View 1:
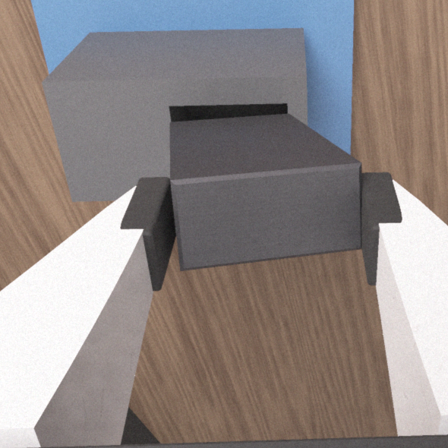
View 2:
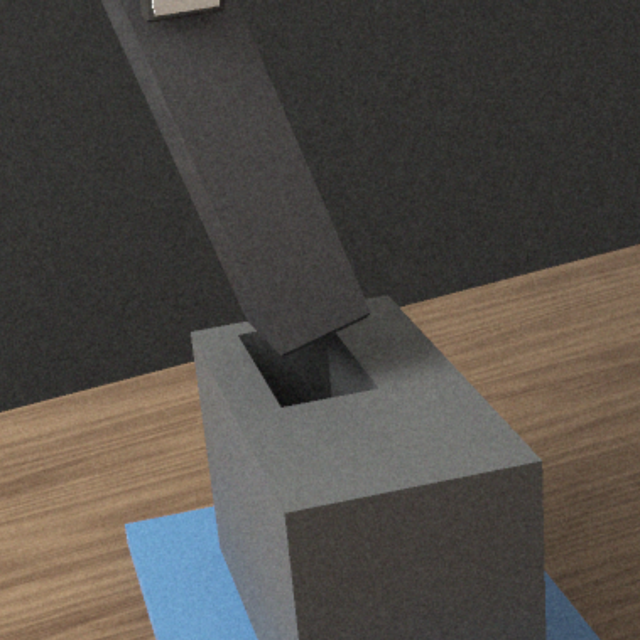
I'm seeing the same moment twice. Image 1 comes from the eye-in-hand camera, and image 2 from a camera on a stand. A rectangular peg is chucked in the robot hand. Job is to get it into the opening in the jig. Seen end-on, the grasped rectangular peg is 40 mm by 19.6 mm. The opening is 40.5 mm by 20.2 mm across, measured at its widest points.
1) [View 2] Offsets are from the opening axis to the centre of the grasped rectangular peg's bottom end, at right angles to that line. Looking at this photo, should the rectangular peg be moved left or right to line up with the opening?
It should be moved left.

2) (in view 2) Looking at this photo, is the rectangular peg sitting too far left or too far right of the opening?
It's sitting too far right.

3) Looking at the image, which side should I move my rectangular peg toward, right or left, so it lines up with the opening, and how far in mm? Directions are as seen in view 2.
Left, 1 mm

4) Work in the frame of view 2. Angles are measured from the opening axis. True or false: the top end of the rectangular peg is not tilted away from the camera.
False

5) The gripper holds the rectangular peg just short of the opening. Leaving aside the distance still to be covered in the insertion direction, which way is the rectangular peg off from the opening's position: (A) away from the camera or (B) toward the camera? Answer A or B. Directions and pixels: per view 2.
A

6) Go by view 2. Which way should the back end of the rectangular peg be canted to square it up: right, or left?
It should be canted right.
